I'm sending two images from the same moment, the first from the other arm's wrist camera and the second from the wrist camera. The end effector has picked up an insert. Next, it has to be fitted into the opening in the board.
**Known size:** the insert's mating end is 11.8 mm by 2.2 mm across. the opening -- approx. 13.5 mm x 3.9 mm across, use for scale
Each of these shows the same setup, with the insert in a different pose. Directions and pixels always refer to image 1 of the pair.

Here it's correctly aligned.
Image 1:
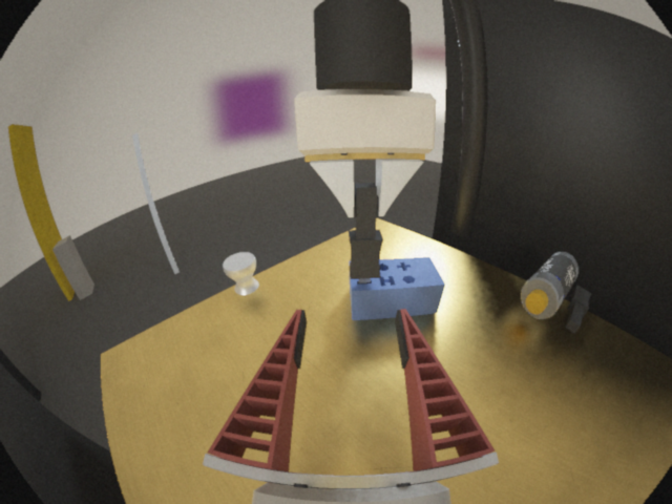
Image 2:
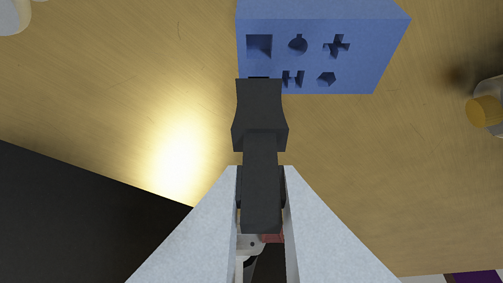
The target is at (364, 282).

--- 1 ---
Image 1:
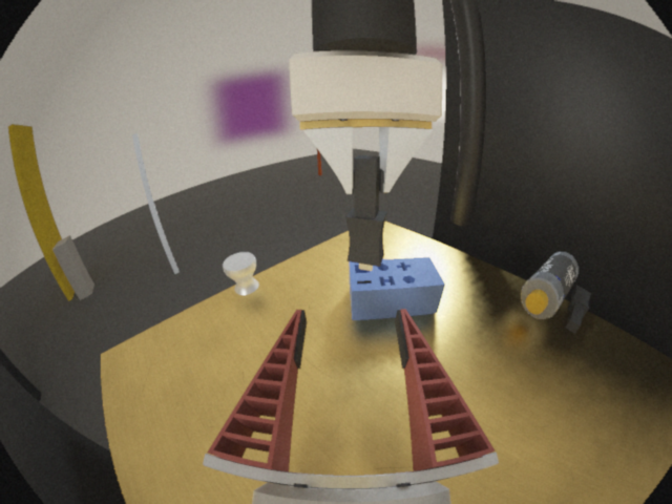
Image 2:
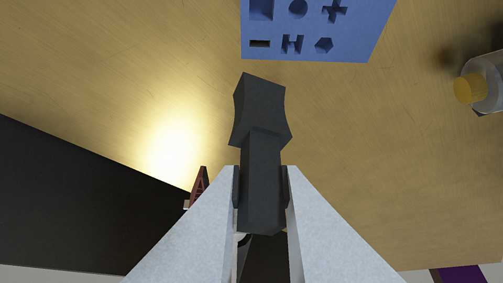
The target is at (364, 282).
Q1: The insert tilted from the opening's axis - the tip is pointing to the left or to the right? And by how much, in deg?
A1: 0°
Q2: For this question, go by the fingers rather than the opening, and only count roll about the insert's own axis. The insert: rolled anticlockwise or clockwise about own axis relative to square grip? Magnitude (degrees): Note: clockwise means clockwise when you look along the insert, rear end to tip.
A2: clockwise, 23°
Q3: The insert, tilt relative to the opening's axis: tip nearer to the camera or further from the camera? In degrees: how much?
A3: 0°
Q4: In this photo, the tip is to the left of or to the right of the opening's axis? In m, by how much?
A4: right, 0.0011 m
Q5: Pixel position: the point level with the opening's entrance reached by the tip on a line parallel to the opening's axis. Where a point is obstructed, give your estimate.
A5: (365, 290)
